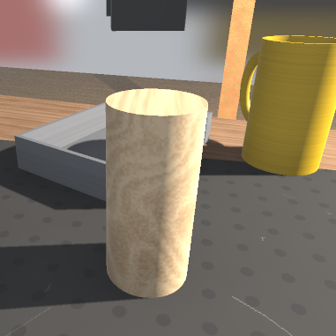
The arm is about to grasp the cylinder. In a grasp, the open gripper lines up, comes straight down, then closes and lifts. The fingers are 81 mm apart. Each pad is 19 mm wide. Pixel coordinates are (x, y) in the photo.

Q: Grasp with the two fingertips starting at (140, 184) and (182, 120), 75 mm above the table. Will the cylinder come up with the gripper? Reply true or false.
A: true
